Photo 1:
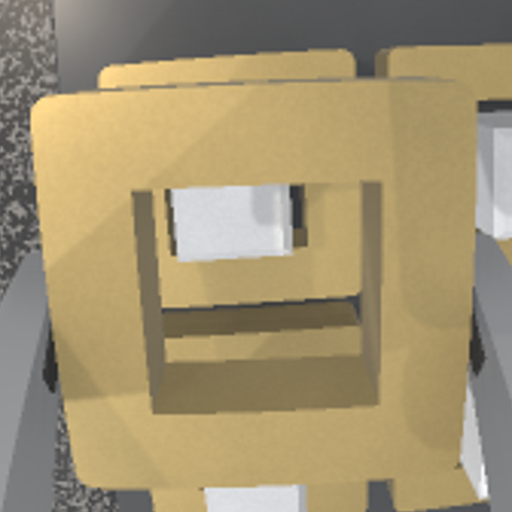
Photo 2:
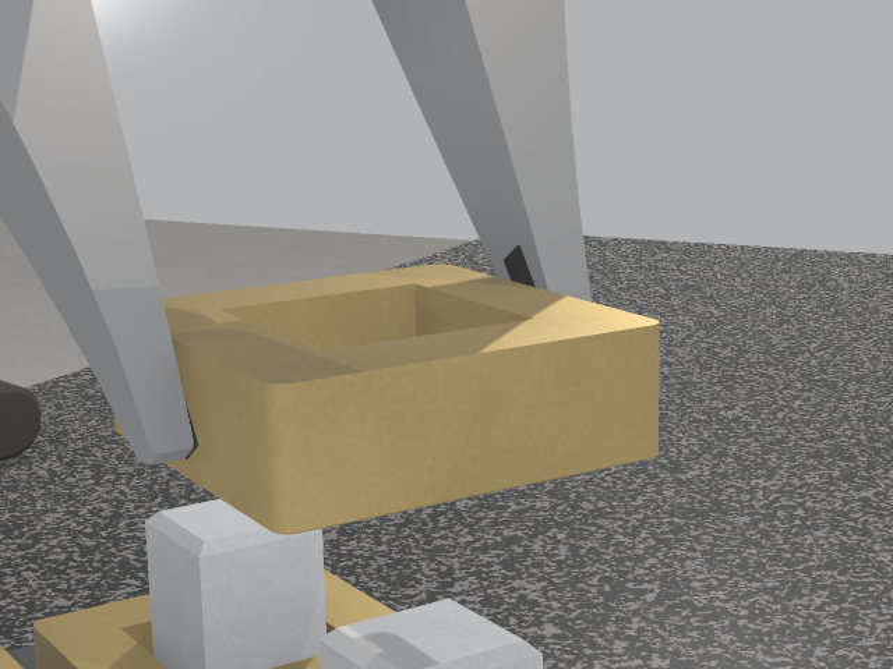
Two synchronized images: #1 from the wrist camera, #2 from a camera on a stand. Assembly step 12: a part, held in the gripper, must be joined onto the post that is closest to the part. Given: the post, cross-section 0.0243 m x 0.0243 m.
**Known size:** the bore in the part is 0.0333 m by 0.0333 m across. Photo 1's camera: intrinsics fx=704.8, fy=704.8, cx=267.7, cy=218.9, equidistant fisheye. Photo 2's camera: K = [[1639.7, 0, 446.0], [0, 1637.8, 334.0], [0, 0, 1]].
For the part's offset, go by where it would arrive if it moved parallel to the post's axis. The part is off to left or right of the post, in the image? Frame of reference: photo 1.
Right
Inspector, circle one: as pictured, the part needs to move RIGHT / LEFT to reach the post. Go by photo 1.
Left
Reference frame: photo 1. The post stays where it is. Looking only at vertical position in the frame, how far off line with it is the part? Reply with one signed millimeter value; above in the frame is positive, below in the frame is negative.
-4.4 mm
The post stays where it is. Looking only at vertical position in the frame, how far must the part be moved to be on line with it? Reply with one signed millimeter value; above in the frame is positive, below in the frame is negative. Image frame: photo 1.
+4.4 mm
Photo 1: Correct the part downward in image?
No
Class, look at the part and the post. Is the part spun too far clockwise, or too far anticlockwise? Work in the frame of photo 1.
clockwise
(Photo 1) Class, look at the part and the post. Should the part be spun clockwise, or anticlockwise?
anticlockwise
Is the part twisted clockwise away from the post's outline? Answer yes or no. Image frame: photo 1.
Yes
